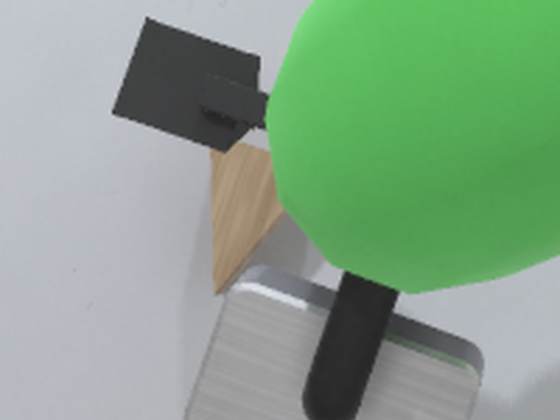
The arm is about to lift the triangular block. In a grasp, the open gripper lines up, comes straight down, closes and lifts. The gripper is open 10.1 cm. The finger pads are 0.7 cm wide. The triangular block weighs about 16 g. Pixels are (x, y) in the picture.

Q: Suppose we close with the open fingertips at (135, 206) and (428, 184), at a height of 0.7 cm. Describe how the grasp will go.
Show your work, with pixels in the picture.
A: Way in: clear.
The fingers overlap it by 2.1 cm from their tips.
Width at the pads: 3.3 cm
Once gripped, the pads press on it head-on.
Weight: about 16 g
Center of mass: (250, 199), 0.4 cm horizontally from the middle of where it's gripped
The pads can hold that.
Answer: It's held firmly, and lifts cleanly.
